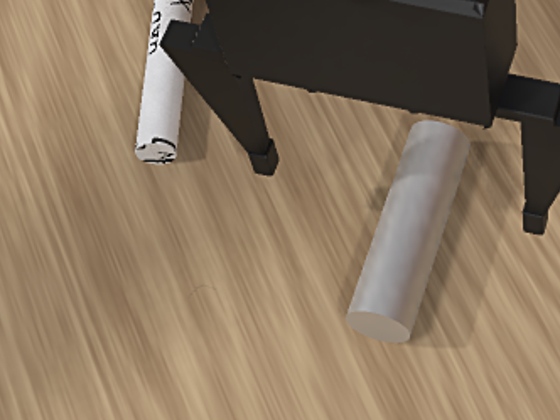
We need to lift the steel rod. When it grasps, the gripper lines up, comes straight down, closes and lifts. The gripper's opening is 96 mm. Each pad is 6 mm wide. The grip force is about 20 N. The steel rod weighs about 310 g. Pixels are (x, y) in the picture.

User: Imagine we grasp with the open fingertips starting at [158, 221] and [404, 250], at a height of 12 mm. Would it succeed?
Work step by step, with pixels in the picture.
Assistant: Way in: a finger hits the steel rod at [404, 228].
Answer: No
